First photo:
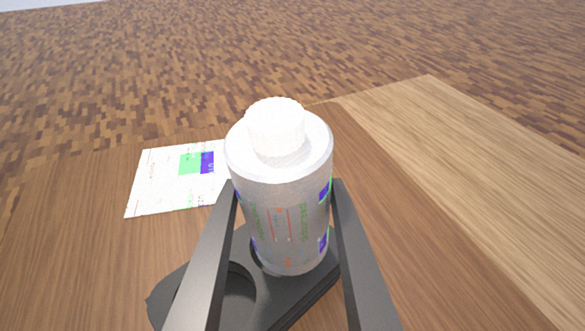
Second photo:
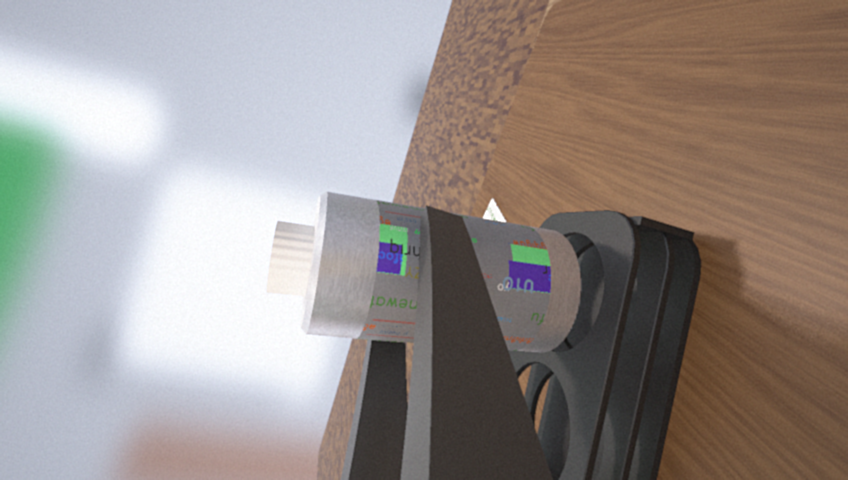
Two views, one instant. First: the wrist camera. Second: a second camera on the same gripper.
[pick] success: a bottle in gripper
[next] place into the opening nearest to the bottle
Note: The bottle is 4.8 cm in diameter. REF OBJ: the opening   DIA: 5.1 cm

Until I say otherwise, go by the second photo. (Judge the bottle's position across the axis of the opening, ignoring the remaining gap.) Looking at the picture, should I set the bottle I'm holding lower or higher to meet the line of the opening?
higher
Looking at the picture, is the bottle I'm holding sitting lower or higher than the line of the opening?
lower
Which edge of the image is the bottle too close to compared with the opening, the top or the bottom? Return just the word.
bottom
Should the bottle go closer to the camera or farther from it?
Farther
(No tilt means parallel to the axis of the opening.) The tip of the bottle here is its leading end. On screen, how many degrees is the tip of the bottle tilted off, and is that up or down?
5°, up
